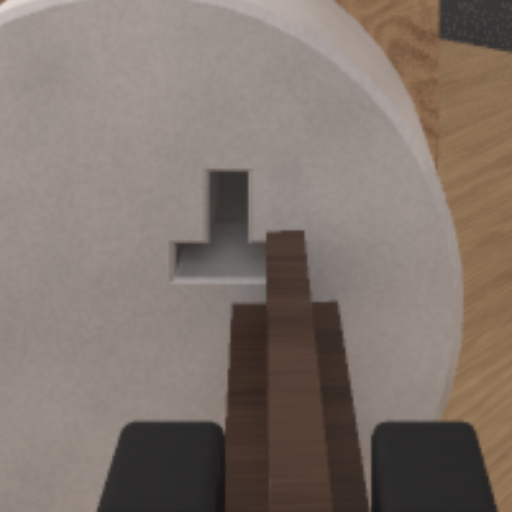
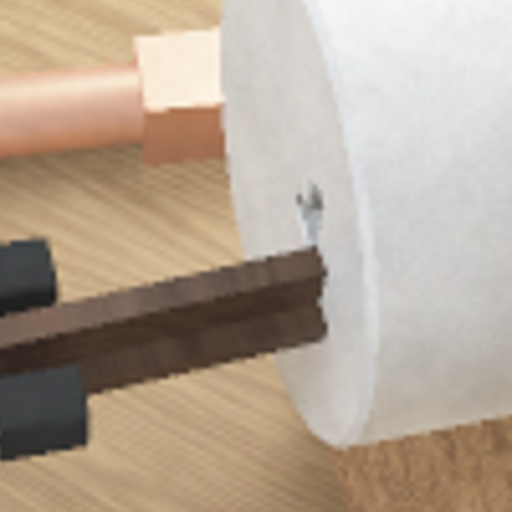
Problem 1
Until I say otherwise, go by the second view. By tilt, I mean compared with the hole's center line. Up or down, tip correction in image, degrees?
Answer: Down 2.2°
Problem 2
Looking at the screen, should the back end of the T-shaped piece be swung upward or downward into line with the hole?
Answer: upward
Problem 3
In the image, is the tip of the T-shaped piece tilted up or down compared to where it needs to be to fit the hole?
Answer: up
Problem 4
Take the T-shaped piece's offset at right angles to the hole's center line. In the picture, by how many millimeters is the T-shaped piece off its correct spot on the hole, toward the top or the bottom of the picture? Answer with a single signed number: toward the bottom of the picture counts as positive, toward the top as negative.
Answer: +10.9 mm
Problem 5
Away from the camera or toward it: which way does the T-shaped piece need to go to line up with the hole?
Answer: toward
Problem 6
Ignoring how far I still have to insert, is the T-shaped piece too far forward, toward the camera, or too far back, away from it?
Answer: It's too far back.
